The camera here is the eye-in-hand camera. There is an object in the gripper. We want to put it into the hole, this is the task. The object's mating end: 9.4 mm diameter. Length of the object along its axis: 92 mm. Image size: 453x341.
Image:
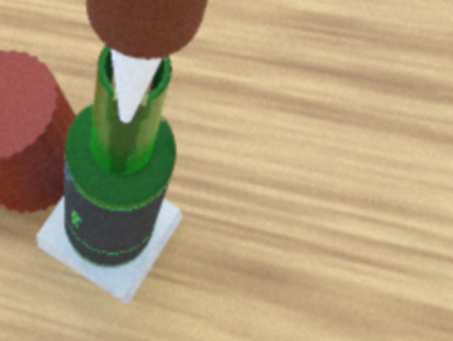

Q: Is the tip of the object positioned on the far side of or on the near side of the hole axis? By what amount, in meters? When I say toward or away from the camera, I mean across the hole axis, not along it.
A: 0.0108 m to the near side
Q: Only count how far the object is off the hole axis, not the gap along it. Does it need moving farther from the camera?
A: Yes.
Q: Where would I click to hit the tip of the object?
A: (125, 116)
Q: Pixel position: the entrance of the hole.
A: (134, 66)
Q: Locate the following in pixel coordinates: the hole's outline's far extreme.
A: (139, 38)
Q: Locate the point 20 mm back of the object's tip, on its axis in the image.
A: (133, 73)
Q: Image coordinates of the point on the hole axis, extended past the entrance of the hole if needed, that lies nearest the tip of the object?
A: (137, 52)
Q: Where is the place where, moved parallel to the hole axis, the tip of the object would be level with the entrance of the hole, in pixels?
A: (123, 128)
